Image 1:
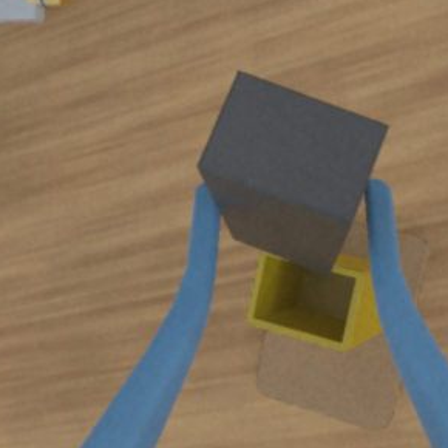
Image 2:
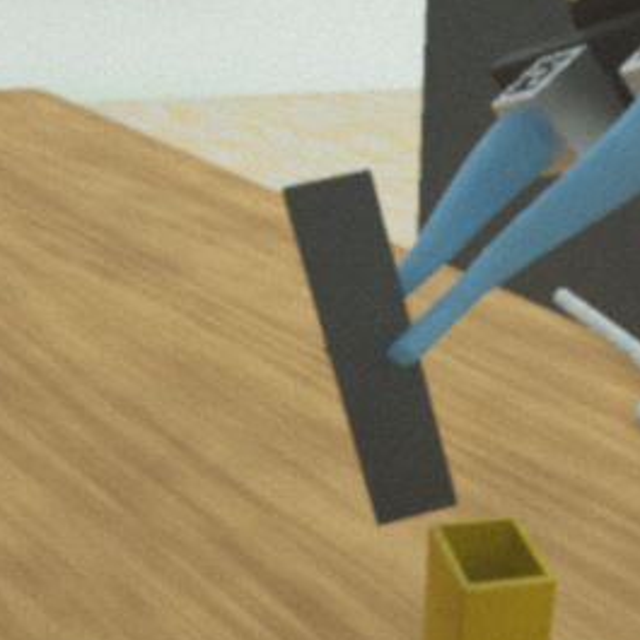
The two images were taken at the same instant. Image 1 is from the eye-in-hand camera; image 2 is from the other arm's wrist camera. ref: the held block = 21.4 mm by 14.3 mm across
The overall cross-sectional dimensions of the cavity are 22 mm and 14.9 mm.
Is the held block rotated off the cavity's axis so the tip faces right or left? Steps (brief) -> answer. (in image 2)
Tip at (412, 501)
50 mm back along its center line: (336, 222)
If it were straight, that would be at (423, 227)
The difference has a component of 91.8 px left
At about 6.25 px/mm, that's 91.8 / 6.25 = 14.7 mm
Its back end leans asin(14.7 / 50) = 17° that way, so its tip points right
So: Right

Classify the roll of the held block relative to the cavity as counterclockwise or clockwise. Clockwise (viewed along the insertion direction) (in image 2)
Clockwise

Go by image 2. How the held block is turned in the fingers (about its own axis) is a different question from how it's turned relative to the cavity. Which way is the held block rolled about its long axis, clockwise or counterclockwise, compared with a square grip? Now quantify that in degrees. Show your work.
Across its tip, its midline runs from (376, 511) to (448, 492)
Square in the fingers, that would run from (379, 514) to (444, 489)
So it's rolled about 21° clockwise
So: 21° clockwise

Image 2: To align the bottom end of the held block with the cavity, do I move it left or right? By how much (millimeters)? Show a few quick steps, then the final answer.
Tip at (412, 501), cavity at (491, 549)
Gap along the axis ≈ 12.8 mm
Pushed straight in, it lands at (410, 562)
Its miss has a component of 79.8 px left
Scale that way ≈ 5.37 px/mm
Offset = 79.8 / 5.37 = 14.9 mm
So: 14.9 mm right

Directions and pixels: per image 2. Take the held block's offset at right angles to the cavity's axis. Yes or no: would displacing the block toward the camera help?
No

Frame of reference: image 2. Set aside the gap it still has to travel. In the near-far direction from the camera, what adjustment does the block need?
Move it farther from the camera.

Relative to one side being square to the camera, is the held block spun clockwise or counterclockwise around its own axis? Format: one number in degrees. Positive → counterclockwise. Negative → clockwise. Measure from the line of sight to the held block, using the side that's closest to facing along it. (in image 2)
1

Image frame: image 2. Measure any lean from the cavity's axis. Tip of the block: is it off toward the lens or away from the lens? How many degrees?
Toward the lens, 12°

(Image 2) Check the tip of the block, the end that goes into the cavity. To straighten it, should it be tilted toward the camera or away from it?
Away from it

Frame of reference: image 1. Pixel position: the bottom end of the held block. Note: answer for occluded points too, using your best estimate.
(293, 226)

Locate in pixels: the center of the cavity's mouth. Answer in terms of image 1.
(303, 298)

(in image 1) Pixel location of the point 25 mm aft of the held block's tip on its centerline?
(293, 200)

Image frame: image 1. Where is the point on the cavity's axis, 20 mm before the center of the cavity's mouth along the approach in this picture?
(272, 305)

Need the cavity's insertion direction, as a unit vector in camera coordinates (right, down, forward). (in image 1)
[0.32, 0.04, 0.95]

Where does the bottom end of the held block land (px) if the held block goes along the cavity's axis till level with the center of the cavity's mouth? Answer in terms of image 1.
(311, 228)
